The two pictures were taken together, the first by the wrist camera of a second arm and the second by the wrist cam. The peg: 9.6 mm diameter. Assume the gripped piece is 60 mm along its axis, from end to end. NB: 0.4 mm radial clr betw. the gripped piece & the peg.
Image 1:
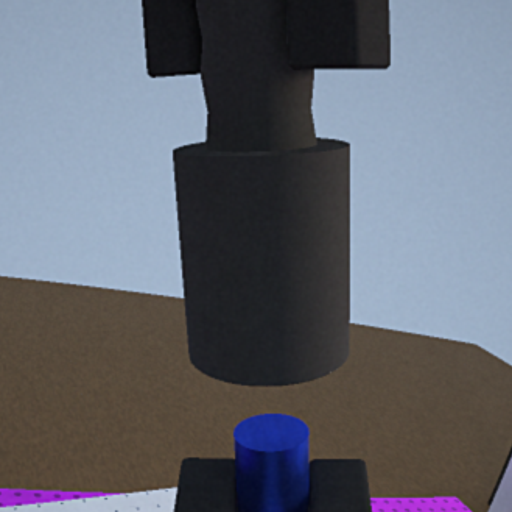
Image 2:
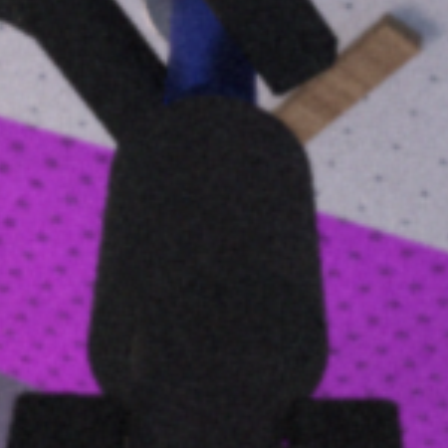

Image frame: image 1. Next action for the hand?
It's lined up and straight, so guide it straight on.
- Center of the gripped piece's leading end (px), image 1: (269, 352)
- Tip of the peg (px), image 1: (271, 431)
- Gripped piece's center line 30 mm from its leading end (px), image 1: (258, 95)
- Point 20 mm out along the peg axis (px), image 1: (266, 279)
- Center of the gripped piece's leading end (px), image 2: (210, 183)
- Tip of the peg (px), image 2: (211, 124)
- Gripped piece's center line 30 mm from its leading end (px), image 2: (206, 400)
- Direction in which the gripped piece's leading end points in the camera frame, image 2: [0.06, -0.63, 0.77]
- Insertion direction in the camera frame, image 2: [0.06, -0.63, 0.77]
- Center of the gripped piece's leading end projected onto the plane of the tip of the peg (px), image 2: (211, 124)
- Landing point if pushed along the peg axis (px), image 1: (271, 431)
